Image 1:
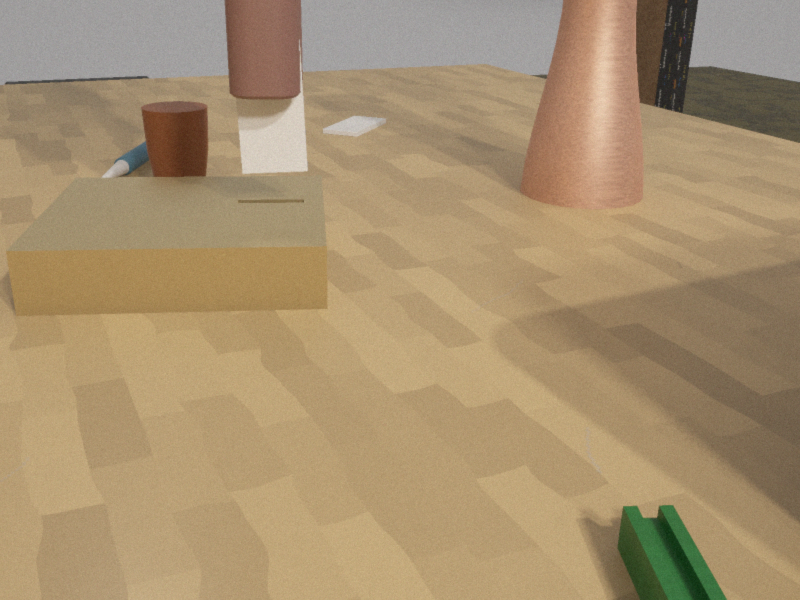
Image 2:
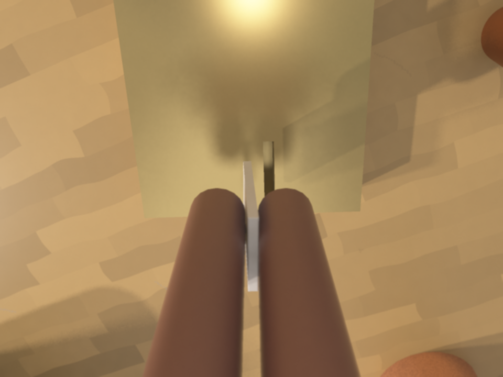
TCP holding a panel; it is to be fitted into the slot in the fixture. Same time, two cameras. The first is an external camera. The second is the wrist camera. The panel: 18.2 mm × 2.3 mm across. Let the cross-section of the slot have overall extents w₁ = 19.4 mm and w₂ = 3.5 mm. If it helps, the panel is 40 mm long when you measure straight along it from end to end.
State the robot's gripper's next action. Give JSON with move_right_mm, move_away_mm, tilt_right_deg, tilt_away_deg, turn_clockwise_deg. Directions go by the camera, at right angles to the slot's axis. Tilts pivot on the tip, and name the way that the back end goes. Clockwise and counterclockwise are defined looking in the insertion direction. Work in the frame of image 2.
{"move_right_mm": 7.0, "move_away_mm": -1.9, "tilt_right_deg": -2, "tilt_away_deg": 2, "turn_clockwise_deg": -2}
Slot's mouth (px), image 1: x=270, y=201
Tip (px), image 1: x=275, y=172
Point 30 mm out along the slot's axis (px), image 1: x=266, y=98
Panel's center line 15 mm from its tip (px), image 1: x=271, y=118
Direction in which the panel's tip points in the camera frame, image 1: [0.02, 0.94, 0.34]
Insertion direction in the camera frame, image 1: [-0.02, 0.92, 0.38]
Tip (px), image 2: x=247, y=190
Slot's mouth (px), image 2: x=269, y=170
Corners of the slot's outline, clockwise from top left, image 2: x=262, y=141, x=274, y=141, x=275, y=198, x=264, y=198
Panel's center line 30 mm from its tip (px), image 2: x=251, y=235
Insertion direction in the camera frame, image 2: [0.00, -0.40, 0.92]
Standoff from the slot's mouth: 10.5 mm
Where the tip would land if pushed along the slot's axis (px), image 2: x=247, y=176
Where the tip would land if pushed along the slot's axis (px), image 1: x=276, y=207
